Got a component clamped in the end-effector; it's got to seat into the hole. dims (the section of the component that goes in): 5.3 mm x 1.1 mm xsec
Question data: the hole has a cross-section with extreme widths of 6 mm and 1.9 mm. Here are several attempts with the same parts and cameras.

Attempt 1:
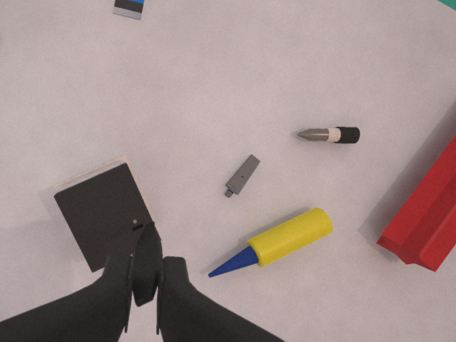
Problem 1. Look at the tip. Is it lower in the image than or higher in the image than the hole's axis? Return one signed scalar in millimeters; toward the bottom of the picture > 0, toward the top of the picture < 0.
-3.5
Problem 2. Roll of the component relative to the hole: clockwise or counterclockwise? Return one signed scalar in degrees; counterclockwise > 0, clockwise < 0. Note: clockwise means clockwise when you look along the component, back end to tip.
4
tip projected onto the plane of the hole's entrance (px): (148, 220)
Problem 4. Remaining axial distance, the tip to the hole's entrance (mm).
Unclear from nearly end-on: probably 3 to 23 mm. A look from the side would settle it.

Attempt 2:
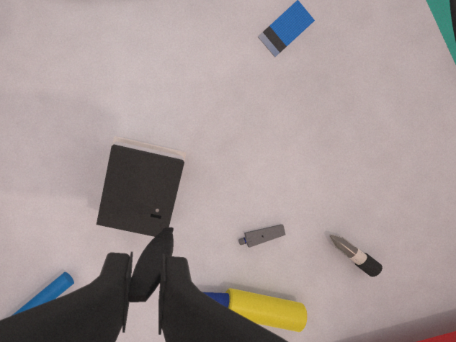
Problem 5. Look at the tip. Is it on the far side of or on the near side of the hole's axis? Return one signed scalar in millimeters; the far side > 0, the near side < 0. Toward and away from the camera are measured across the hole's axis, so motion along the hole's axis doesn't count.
1.7
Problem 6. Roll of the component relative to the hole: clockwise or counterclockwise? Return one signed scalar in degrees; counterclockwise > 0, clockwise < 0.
18
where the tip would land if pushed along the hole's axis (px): (168, 218)
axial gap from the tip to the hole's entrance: 16.7 mm

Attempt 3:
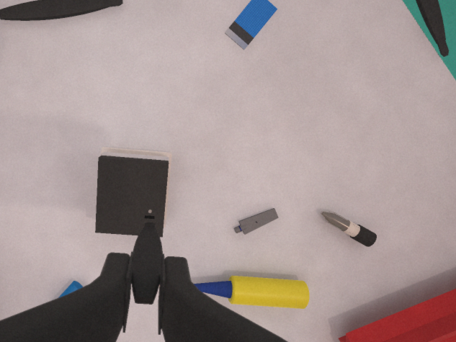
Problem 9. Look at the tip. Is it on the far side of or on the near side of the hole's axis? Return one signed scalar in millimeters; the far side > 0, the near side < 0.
-4.9
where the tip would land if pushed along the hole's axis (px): (151, 209)
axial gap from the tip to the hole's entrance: 27.0 mm

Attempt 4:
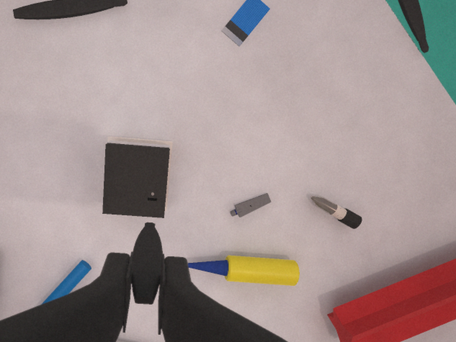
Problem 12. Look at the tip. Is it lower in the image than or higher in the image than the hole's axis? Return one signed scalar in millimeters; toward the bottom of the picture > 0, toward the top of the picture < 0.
1.1
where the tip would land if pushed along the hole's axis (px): (151, 201)
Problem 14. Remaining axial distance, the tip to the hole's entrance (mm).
Unclear from nearly end-on: probably 45 to 69 mm. A look from the side would settle it.
